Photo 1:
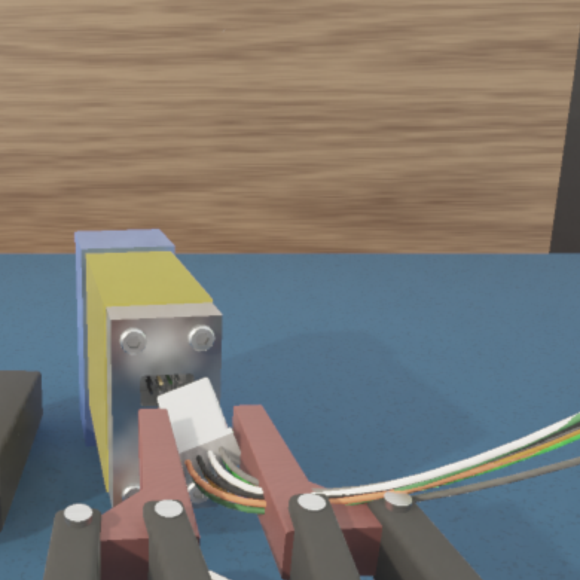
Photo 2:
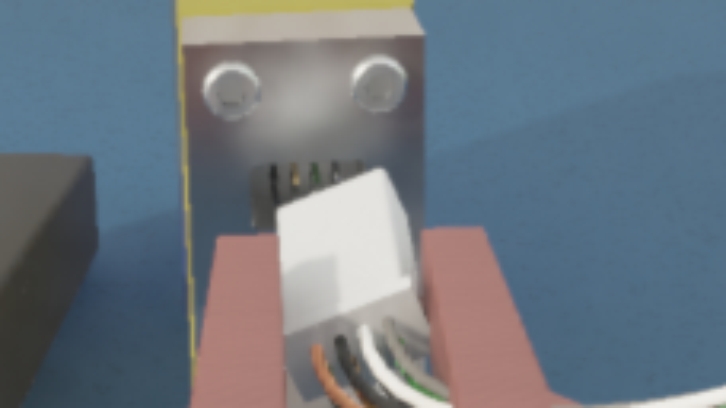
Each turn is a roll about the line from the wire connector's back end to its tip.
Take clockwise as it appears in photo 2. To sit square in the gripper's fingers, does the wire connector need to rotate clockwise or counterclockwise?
Clockwise

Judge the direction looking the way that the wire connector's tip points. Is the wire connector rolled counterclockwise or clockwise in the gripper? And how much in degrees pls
Counterclockwise, 22°

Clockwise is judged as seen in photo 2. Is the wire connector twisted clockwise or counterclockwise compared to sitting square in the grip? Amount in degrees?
Counterclockwise, 22°
